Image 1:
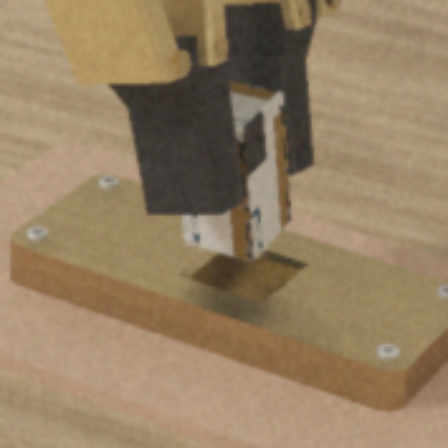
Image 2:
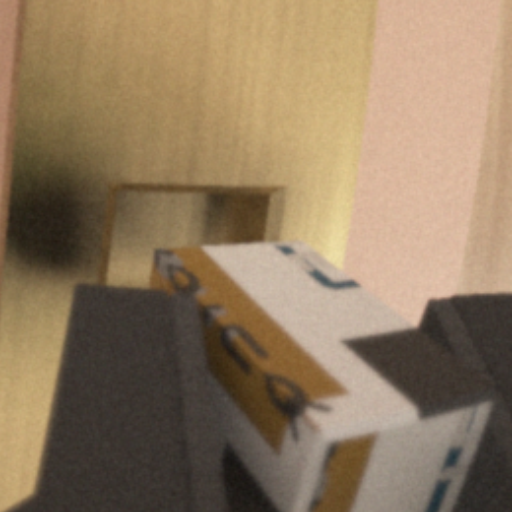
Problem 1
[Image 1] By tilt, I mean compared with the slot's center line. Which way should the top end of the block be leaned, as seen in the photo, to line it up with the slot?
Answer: Right
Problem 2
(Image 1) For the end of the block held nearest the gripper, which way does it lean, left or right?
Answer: left
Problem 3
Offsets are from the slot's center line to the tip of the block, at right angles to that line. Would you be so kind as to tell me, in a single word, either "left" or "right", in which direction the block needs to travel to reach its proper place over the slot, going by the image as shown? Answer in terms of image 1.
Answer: right
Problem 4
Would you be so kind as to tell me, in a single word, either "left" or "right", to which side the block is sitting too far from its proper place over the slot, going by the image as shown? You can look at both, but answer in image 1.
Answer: left
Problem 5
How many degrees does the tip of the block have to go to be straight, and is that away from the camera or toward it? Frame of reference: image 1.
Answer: 5°, toward the camera
